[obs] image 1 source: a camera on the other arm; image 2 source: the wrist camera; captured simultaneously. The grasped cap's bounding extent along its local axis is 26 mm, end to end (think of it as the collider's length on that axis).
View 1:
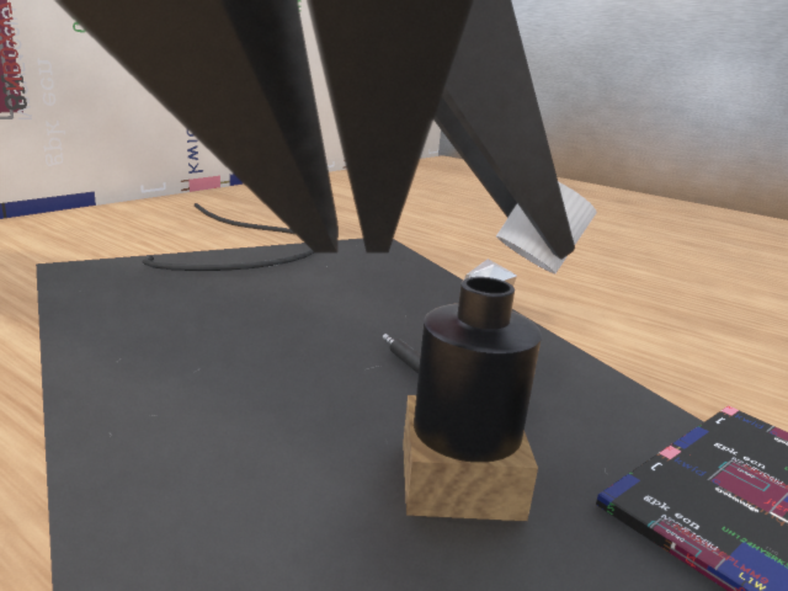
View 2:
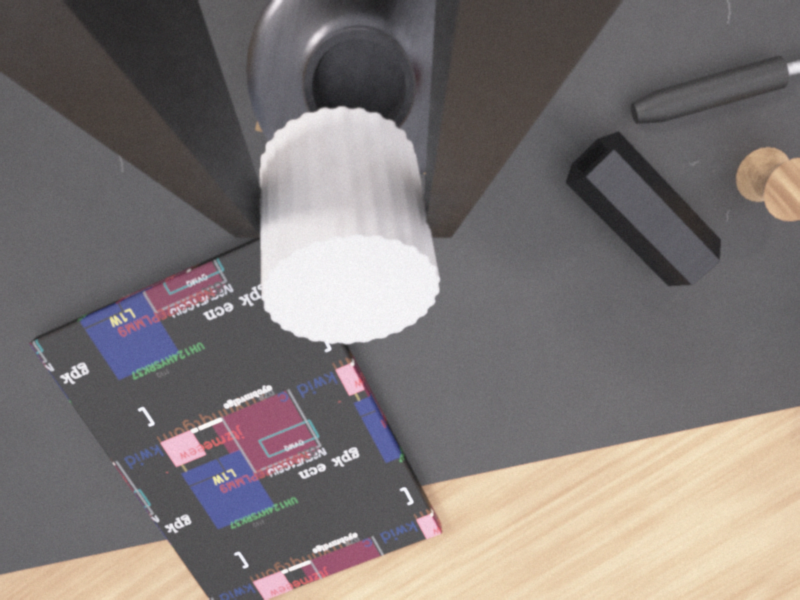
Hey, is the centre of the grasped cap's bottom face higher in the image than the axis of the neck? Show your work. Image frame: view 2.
Leading end at (339, 169), neck at (358, 88)
Gap along the axis ≈ 12.7 mm
Pushed straight on, it lands at (342, 154)
Its miss has a component of 66.6 px toward the bottom of the picture
Scale that way ≈ 5.76 px/mm
Offset = 66.6 / 5.76 = 11.6 mm
So: no
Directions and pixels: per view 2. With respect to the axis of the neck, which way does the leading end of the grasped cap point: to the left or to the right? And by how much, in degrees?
left, 6 degrees
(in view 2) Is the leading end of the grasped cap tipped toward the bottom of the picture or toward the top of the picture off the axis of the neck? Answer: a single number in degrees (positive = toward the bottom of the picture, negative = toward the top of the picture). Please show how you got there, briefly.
Leading end at (339, 169)
20 mm back along its center line: (348, 263)
If it were straight, that would be at (331, 199)
The difference has a component of 70.8 px toward the bottom of the picture
At about 6.72 px/mm, that's 70.8 / 6.72 = 10.5 mm
Its tail end leans asin(10.5 / 20) = 32° that way, so its leading end points toward the top of the picture
So: -32
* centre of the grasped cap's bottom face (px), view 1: (525, 255)
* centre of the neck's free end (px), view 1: (488, 285)
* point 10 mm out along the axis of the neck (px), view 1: (491, 259)
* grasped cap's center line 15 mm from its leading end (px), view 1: (548, 220)
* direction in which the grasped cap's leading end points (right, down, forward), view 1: [-0.54, 0.84, 0.08]
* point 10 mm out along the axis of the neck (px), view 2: (357, 94)
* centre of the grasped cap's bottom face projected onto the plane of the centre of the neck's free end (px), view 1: (520, 287)
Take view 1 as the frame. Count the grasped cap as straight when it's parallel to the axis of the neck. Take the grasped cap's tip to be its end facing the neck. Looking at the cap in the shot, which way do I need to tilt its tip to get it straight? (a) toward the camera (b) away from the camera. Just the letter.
b
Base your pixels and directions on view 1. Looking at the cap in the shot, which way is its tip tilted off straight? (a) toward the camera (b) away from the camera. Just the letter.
a
